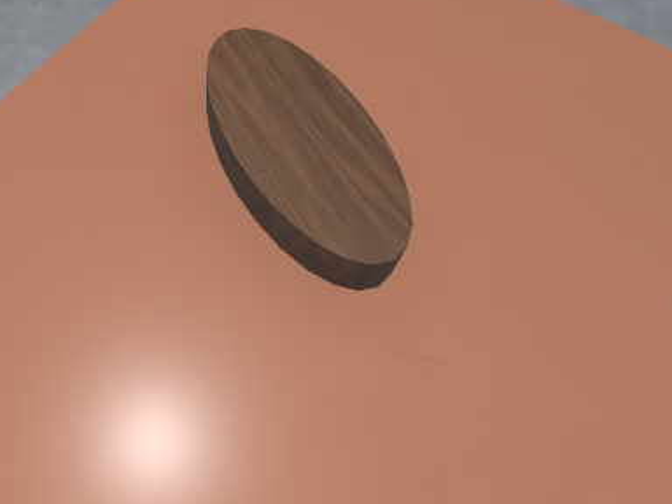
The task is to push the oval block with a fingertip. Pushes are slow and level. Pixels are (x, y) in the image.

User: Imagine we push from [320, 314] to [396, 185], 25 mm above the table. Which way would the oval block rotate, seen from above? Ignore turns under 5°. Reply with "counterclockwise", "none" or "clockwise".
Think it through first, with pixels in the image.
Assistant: In the image, it goes mostly up.
The center of mass is at [297, 149]. Projected to the push's height, it's at [299, 141].
The push's line passes right of the center of mass.
Pushing up, right of the center of mass, turns it counterclockwise.
Answer: counterclockwise
